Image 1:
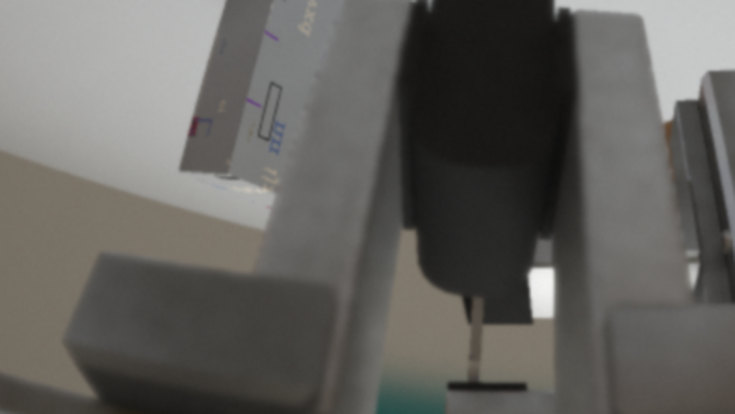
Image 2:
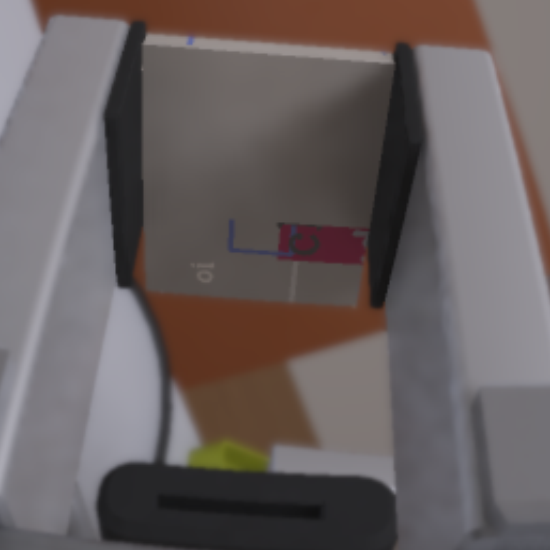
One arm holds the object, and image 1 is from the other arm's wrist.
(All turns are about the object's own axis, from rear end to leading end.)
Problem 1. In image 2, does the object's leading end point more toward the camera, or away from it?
away

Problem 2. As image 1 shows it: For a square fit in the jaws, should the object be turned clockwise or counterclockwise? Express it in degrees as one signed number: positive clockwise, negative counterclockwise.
0

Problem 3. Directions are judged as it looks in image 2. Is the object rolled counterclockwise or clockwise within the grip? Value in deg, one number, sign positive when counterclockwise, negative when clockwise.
0

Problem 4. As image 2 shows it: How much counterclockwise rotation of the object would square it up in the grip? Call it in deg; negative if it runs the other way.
0
